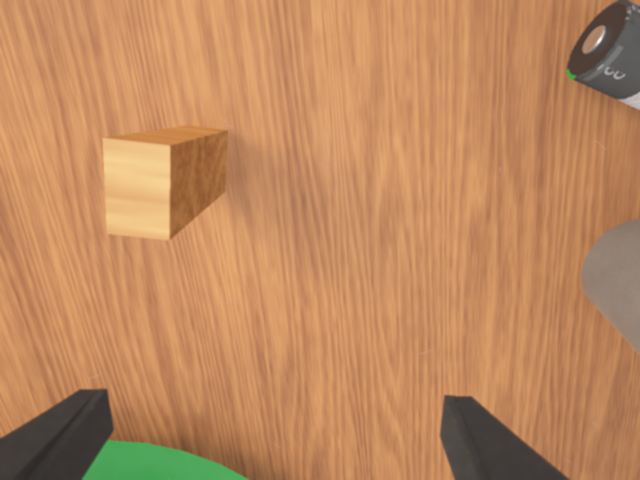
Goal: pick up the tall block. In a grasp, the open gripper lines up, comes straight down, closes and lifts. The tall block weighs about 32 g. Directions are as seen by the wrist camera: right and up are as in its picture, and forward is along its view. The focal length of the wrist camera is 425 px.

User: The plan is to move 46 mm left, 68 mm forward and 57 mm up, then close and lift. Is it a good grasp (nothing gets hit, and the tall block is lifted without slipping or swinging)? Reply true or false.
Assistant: true

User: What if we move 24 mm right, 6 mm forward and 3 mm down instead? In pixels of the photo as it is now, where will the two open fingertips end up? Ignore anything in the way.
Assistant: [226, 409] and [535, 415]

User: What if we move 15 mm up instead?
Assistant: [111, 341] and [441, 347]
